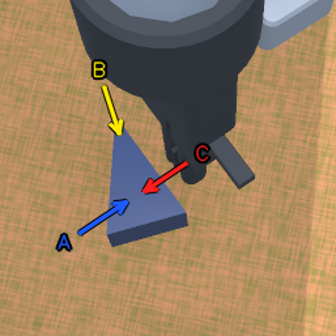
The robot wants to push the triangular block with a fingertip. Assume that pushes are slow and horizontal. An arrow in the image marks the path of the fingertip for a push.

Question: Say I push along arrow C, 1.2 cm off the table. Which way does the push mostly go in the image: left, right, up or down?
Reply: left

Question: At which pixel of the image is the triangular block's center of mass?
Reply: [138, 194]

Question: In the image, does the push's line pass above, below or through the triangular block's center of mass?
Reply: Through it

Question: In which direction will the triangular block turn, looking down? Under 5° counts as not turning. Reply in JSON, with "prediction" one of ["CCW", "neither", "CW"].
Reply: {"prediction": "neither"}
